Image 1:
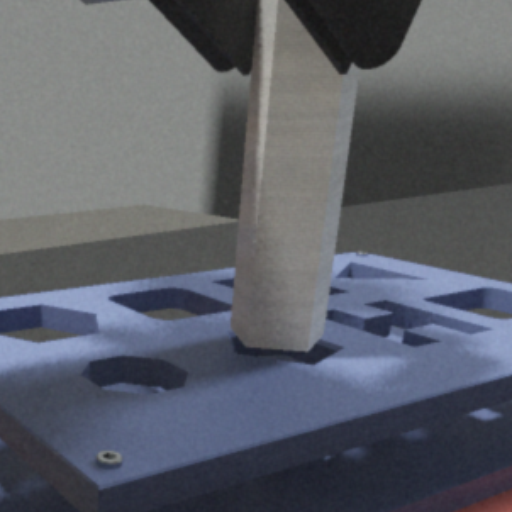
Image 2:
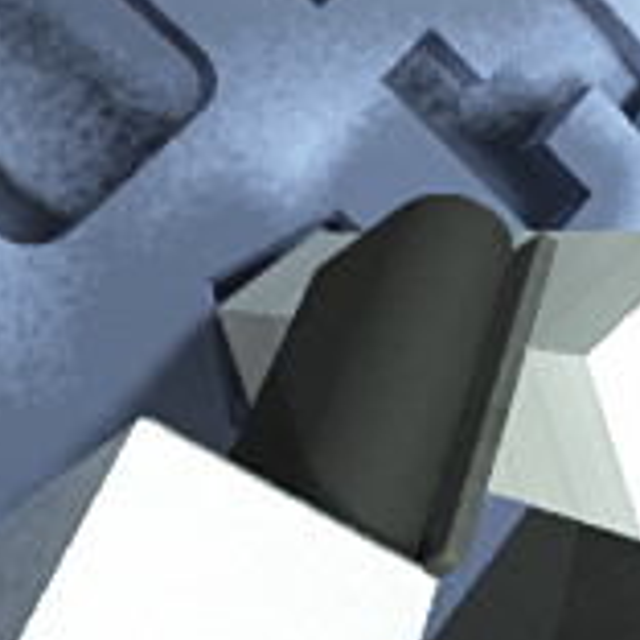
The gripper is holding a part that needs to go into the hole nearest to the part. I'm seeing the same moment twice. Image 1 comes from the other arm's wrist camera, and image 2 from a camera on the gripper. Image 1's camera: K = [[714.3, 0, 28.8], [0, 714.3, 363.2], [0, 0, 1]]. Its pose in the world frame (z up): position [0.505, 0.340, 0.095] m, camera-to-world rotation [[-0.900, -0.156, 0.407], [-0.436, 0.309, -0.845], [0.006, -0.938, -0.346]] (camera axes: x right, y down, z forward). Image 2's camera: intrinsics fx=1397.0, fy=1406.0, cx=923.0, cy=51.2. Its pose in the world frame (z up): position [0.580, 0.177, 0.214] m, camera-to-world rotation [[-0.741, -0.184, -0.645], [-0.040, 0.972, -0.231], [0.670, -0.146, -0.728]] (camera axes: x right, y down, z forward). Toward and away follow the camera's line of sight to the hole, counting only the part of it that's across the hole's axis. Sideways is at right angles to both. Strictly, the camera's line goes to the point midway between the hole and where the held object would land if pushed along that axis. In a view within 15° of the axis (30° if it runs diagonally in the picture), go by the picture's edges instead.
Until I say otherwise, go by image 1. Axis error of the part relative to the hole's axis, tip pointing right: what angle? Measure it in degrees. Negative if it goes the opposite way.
+1
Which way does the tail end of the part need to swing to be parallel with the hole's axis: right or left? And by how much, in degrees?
Right, 1°
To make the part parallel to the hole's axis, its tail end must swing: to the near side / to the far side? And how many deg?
Far side, 3°
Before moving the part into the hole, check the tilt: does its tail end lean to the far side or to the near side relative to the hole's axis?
Near side
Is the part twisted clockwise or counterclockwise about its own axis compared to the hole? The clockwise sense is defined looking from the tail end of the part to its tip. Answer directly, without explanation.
Counterclockwise
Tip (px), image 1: (276, 335)
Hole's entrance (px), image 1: (281, 344)
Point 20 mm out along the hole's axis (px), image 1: (292, 259)
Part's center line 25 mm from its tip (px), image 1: (287, 227)
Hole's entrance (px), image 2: (320, 328)
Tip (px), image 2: (314, 329)
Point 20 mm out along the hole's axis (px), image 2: (387, 327)
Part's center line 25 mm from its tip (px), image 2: (395, 341)
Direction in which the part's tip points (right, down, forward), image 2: [-0.66, 0.10, 0.75]
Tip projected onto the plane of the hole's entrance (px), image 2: (308, 329)
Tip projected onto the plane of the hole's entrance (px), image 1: (275, 343)
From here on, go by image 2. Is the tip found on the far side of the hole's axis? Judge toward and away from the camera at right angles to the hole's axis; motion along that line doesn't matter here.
No
